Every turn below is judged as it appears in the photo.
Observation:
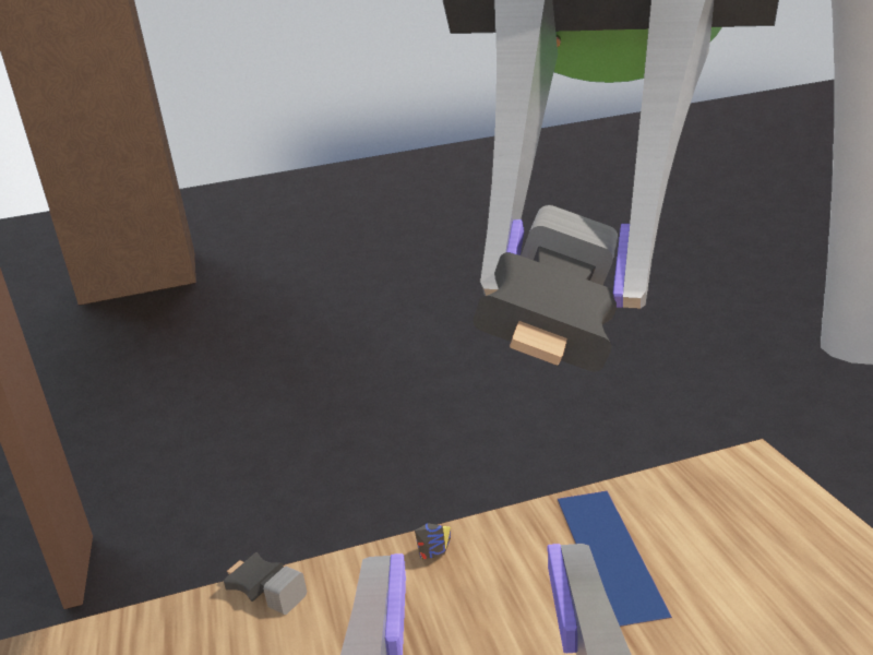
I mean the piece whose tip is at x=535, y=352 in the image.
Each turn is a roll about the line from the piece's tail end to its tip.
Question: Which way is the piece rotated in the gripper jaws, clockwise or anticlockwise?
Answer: clockwise
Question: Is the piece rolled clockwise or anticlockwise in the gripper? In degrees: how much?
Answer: 19° clockwise
